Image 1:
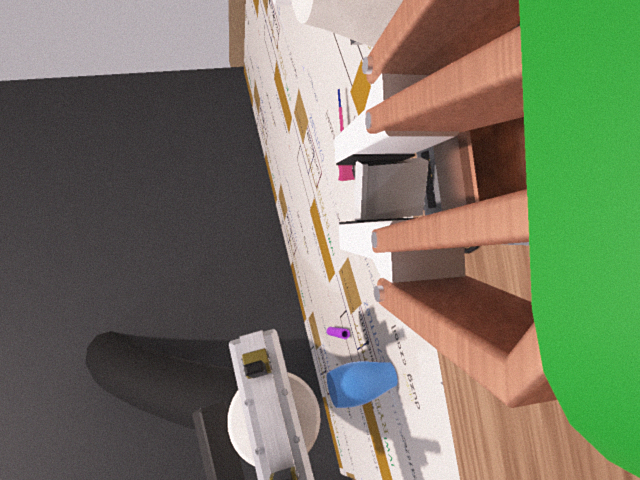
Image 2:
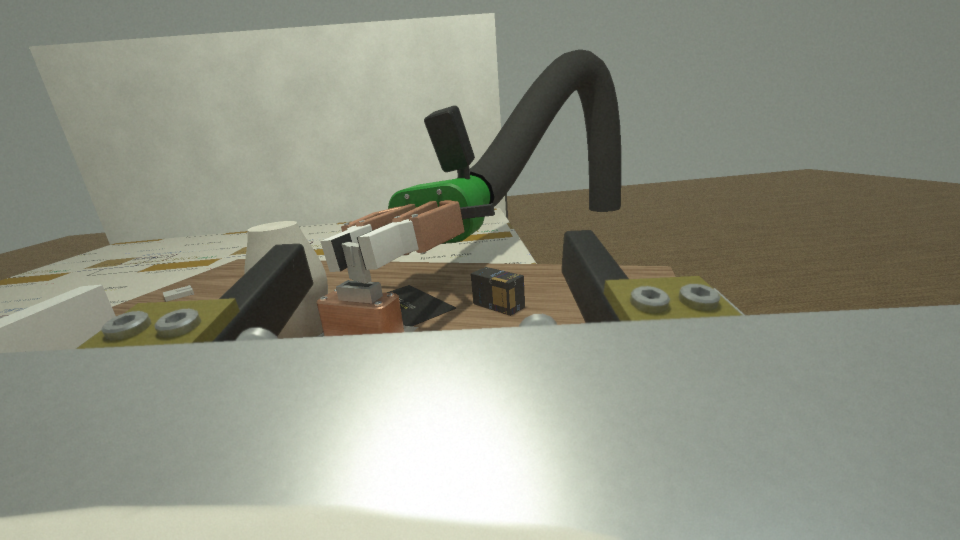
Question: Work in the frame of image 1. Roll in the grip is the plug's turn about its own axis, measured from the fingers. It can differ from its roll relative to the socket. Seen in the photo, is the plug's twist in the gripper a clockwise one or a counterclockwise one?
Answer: It's a clockwise twist.

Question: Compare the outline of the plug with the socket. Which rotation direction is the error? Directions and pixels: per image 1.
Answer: Clockwise

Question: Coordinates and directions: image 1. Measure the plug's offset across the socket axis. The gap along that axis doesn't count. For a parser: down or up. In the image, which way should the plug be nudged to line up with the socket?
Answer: up

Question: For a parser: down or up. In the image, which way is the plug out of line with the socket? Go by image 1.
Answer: down

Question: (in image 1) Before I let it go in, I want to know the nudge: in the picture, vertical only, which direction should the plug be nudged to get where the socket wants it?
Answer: Up

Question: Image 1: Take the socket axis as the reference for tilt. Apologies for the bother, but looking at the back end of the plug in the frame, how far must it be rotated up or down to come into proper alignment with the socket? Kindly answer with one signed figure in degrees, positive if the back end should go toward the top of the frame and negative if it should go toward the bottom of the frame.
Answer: -2°

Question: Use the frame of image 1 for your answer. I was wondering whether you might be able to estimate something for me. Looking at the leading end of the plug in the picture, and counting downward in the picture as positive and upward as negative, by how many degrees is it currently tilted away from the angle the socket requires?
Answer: +2°
